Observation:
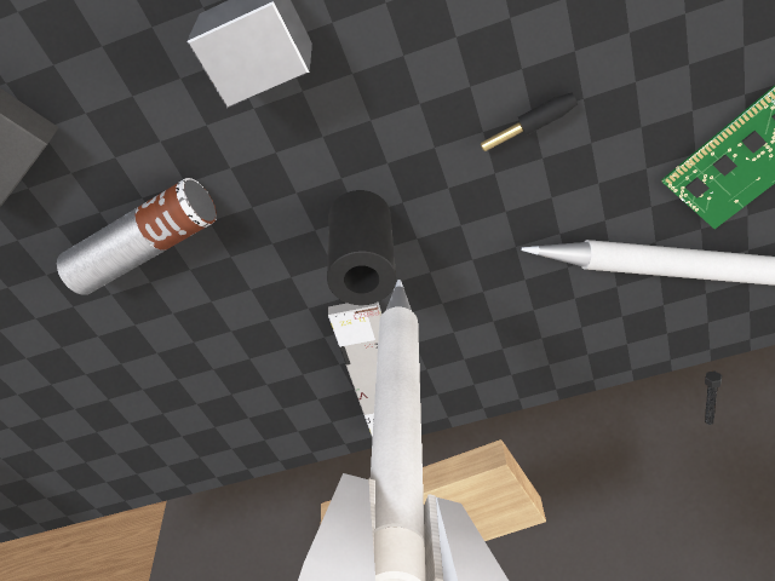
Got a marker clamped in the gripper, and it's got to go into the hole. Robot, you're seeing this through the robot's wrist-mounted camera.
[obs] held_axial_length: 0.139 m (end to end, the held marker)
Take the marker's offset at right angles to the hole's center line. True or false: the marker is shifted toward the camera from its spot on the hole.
True
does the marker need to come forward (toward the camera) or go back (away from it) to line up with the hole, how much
back, 3.5 mm
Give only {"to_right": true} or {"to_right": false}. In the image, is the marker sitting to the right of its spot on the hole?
{"to_right": true}
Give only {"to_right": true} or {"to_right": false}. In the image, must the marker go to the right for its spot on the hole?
{"to_right": false}
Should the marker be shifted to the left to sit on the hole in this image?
Yes
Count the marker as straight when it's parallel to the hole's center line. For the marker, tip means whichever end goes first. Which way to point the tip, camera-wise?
Toward the camera.
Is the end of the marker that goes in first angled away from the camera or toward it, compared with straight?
away
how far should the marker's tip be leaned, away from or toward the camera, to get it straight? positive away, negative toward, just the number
-10°
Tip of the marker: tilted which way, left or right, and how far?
3° to the right
